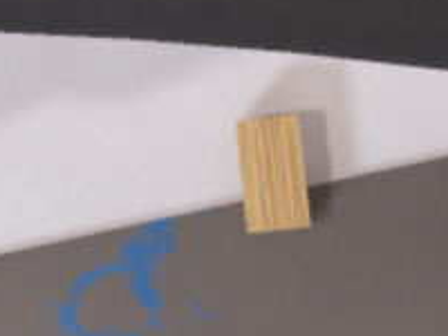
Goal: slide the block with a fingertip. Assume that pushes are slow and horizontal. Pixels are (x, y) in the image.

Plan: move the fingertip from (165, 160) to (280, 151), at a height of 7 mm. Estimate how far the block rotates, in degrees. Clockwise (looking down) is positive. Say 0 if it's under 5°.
50
